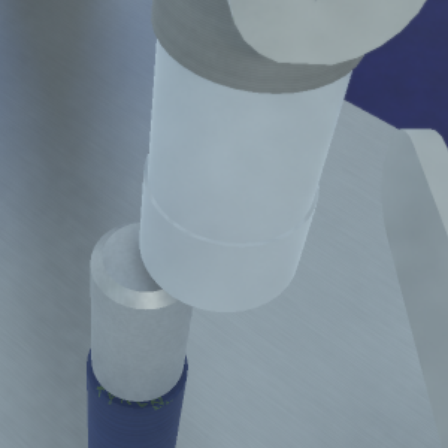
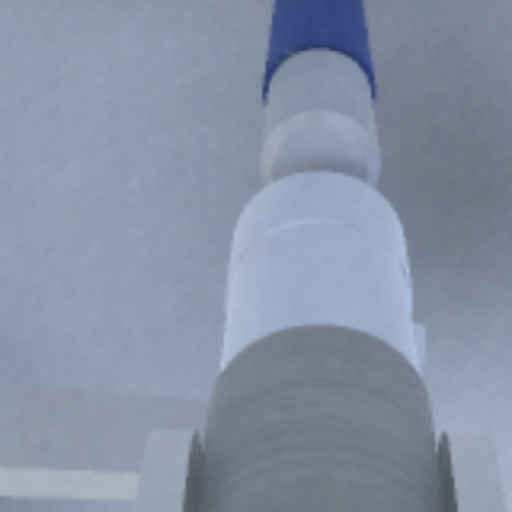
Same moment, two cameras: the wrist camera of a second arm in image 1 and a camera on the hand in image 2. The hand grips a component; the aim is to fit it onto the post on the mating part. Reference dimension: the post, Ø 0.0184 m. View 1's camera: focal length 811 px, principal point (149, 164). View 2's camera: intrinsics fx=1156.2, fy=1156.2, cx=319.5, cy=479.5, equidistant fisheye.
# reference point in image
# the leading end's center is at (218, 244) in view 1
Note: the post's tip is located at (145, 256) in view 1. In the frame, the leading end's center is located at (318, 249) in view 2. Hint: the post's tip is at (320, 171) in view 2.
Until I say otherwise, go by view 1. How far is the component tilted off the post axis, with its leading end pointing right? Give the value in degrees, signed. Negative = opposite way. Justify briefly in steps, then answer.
Leading end at (218, 244)
30 mm back along its center line: (242, 115)
If it were straight, that would be at (242, 115)
The difference has a component of 0.0 px left
At about 7.16 px/mm, that's 0.0 / 7.16 = 0.0 mm
Its rear end leans asin(0.0 / 30) = 0° that way
Final answer: 0
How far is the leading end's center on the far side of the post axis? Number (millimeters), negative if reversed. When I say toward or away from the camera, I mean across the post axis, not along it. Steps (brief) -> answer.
View 1: leading end at (218, 244), post at (145, 256)
View 2: leading end at (318, 249), post at (320, 171)
Let g be the gap along the axis, d the offset away from view 1's camera, and s the offset to the right in view 1
s ≈ 12.0 mm
In view 1 it looks 2.7 mm out along the axis: 0.59 g + 0.8 d - 0.06 s = 2.7
In view 2 it looks -0.3 mm across the axis (right is positive): 0.97 d - 0.25 s = -0.3
Solving: g = 2.0 mm, d = 2.8 mm
Final answer: 2.8
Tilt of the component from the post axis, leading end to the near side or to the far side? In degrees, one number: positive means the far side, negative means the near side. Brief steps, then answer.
If it were straight, the component would be seen about 38° from end-on
It's seen about 38° from end-on
Its rear end leans 38 - 38 = 0°
Final answer: 0
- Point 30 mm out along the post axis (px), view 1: (154, 128)
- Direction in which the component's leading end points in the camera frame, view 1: [-0.05, 0.68, 0.73]
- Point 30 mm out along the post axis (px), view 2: (320, 261)
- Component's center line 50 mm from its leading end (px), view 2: (319, 438)
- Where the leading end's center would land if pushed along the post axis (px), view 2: (318, 243)
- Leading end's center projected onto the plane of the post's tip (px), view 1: (217, 252)
